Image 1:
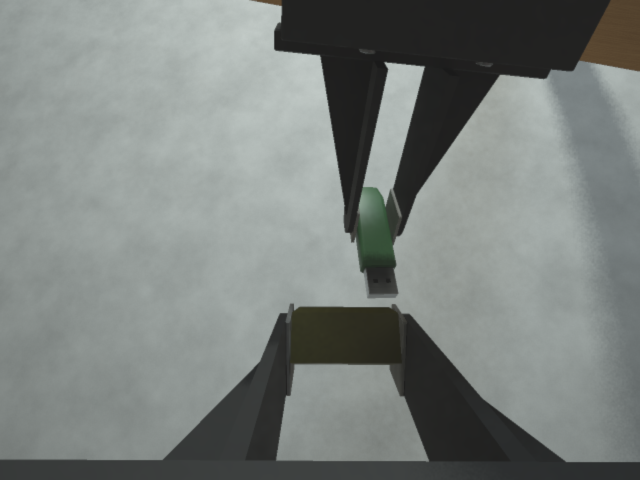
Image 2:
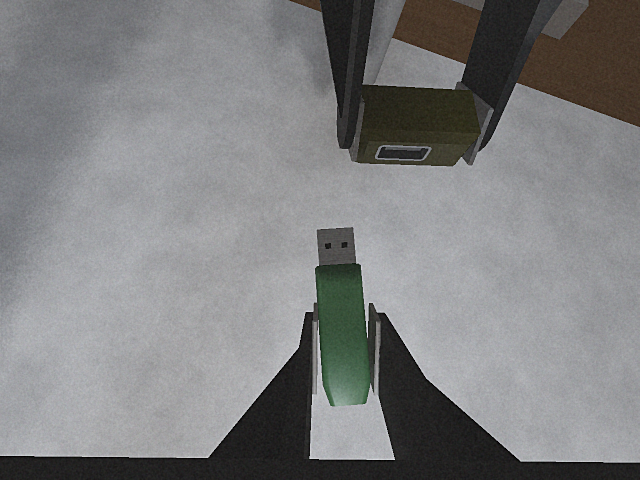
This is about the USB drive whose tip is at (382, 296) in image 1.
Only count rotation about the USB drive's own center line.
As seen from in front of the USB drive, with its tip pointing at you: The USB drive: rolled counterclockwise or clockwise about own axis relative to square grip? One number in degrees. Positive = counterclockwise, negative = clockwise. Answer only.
1

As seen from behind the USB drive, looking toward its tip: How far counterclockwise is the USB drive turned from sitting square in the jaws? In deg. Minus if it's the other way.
-1

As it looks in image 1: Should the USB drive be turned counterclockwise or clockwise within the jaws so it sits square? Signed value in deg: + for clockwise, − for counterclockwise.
1

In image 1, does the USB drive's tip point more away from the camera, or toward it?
Toward
